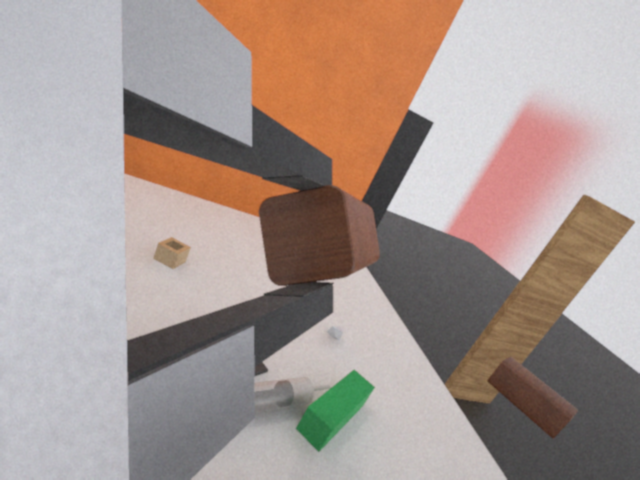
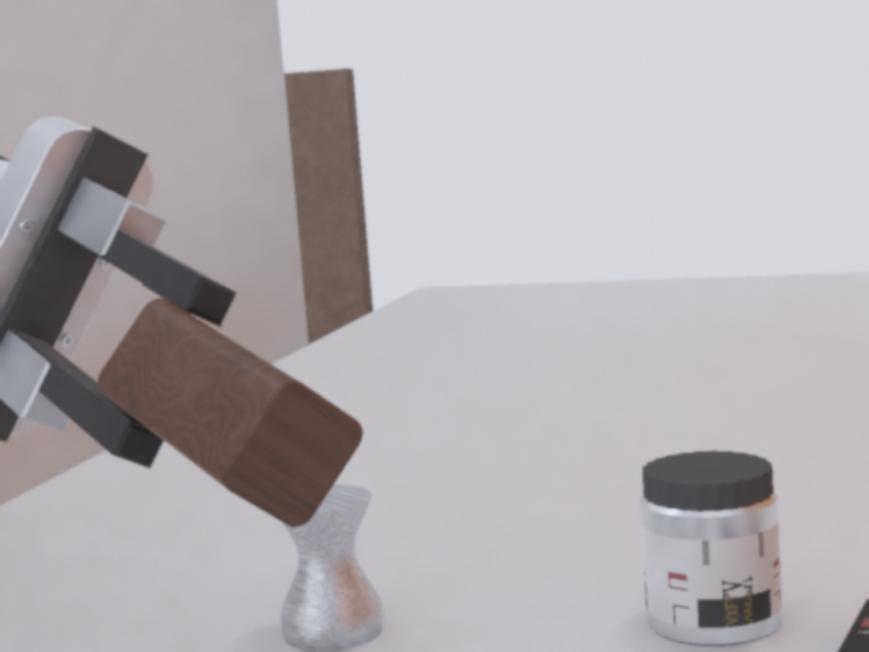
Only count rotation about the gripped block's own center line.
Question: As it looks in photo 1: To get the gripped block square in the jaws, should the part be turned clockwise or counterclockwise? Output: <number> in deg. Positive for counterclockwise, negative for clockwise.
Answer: -9

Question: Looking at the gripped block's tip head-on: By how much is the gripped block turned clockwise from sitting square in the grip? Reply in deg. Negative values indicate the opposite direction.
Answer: 9

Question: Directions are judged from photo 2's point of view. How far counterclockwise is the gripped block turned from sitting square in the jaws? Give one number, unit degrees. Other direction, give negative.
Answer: -9
